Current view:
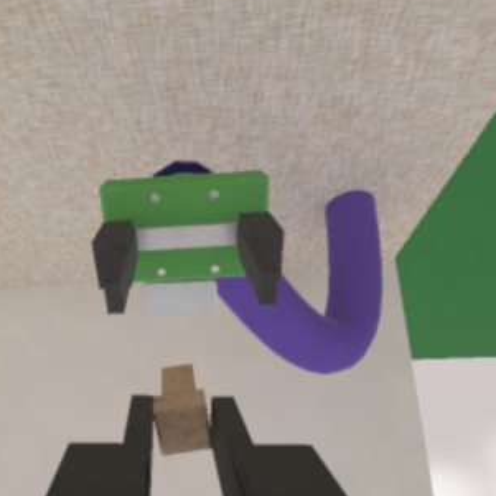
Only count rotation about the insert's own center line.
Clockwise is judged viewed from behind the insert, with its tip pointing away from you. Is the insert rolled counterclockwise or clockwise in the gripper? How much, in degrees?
11° counterclockwise
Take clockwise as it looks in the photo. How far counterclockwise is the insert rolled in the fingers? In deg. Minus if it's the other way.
11
